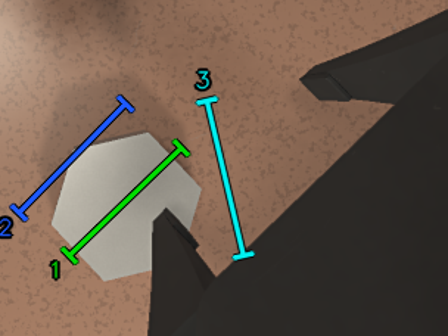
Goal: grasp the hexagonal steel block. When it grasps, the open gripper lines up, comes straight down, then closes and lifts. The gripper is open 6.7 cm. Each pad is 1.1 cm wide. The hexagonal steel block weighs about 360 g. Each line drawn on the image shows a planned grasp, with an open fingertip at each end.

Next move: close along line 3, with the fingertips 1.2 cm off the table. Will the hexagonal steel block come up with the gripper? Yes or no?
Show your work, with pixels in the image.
Open fingertips: (207, 100) and (243, 255)
Way in: clear.
Between the pads: nothing. They close 0.6 cm to the side of it.
Answer: No
